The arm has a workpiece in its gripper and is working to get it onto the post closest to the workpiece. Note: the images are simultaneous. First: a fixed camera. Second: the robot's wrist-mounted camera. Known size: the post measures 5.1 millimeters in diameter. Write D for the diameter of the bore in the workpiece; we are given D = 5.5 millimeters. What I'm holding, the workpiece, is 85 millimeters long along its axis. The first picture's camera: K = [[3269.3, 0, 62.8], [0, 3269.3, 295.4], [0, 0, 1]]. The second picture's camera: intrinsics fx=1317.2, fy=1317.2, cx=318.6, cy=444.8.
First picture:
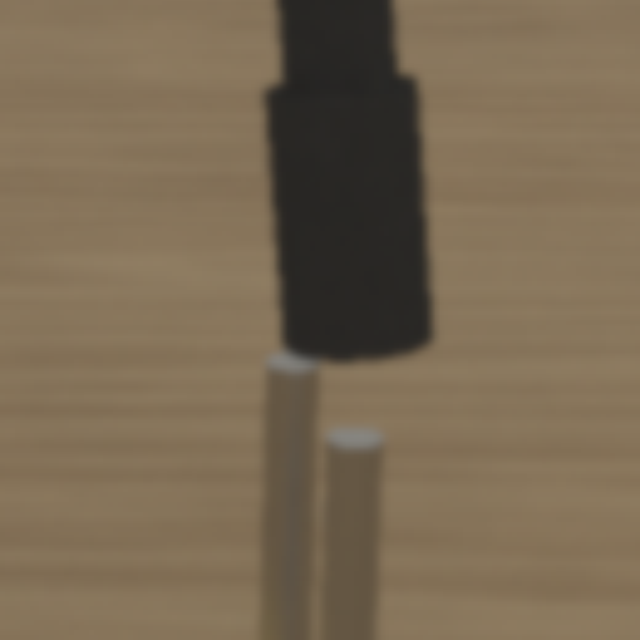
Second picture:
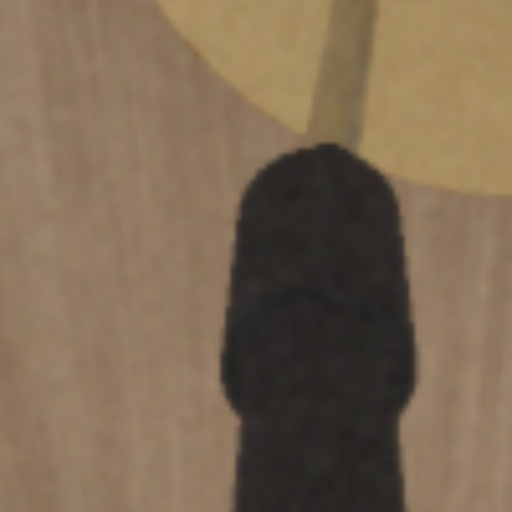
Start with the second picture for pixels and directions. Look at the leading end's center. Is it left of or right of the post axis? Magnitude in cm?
0.0 cm
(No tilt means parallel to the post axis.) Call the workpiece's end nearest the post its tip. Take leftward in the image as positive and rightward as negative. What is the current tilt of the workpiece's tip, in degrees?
4°
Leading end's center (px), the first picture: (358, 343)
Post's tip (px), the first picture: (354, 437)
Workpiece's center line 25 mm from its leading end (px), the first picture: (339, 57)
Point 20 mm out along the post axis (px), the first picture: (361, 217)
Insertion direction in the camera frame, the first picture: [0.00, 0.95, 0.32]
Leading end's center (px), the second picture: (319, 223)
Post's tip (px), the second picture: (329, 169)
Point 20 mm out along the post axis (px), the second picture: (308, 302)
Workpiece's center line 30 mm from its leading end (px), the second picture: (319, 436)
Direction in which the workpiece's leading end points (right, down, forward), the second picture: [0.00, -0.57, 0.82]
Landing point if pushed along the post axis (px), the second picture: (327, 170)
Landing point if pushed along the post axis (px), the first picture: (355, 438)
